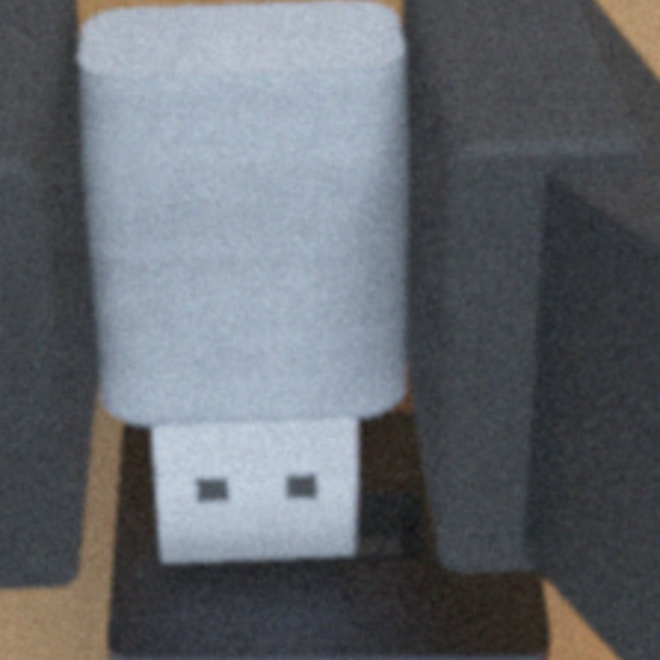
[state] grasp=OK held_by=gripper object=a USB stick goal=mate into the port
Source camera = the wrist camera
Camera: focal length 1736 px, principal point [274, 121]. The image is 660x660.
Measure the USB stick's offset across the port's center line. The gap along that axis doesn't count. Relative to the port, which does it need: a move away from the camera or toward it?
away
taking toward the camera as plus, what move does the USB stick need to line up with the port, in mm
-2.2 mm
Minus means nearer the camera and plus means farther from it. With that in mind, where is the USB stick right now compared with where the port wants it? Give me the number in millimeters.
-2.2 mm
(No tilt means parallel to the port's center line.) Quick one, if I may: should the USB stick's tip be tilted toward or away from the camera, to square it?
Away
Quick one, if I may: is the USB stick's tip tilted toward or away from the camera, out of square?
Toward
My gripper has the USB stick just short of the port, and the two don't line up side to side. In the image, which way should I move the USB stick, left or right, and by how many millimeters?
Right, 4.1 mm
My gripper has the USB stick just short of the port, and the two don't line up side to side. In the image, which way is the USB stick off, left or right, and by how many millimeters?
Left, 4.1 mm
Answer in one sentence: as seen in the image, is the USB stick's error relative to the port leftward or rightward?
Its error is leftward.
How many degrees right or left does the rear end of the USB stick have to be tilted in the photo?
2° right.
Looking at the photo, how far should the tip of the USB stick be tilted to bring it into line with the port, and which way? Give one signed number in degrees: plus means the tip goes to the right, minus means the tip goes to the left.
-2°
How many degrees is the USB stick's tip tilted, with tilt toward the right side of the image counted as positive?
2°
